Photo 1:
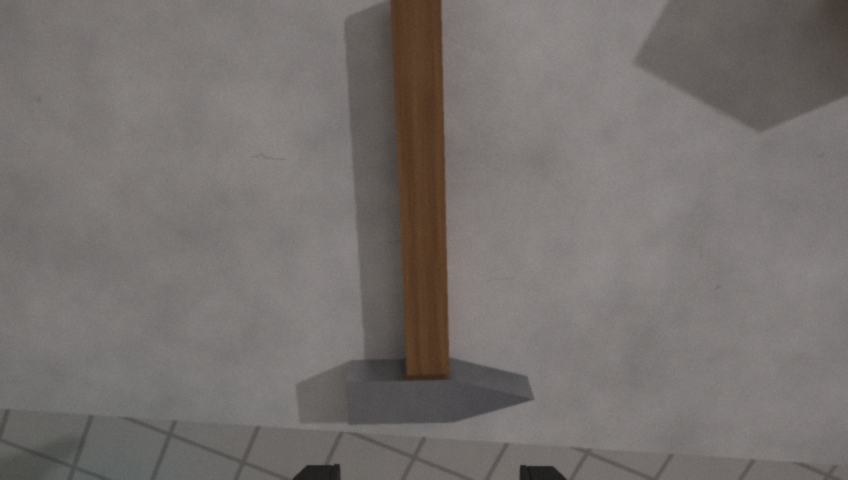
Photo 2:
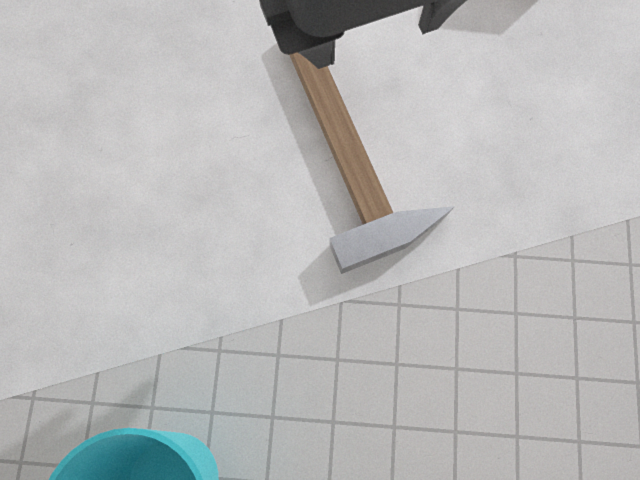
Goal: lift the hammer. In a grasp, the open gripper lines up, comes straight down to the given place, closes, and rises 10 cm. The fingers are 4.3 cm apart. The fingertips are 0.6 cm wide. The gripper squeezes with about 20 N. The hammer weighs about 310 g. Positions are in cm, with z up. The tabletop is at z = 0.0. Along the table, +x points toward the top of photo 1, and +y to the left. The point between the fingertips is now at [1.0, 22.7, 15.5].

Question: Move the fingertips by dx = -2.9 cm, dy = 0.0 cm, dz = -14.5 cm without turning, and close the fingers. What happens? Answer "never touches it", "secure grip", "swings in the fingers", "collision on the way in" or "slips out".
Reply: secure grip

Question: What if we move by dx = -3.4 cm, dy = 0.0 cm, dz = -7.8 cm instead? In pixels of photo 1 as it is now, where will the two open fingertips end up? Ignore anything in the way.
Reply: [372, 419] and [486, 420]

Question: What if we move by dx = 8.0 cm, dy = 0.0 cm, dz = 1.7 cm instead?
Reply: [311, 153] and [550, 153]

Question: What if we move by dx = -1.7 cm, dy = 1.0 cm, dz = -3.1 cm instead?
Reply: [322, 457] and [467, 458]
